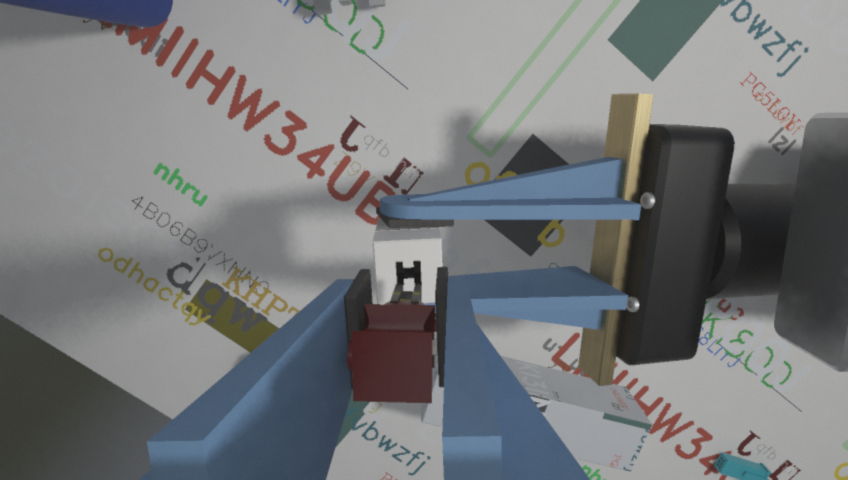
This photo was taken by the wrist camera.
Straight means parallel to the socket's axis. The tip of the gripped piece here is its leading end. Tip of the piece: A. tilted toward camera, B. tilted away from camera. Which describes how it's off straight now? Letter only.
B
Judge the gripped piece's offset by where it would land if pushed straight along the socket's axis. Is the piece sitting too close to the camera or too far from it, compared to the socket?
Too far
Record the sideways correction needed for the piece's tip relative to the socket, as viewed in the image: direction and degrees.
Left, 4°
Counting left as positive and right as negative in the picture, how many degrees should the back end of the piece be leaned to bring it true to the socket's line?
-4°
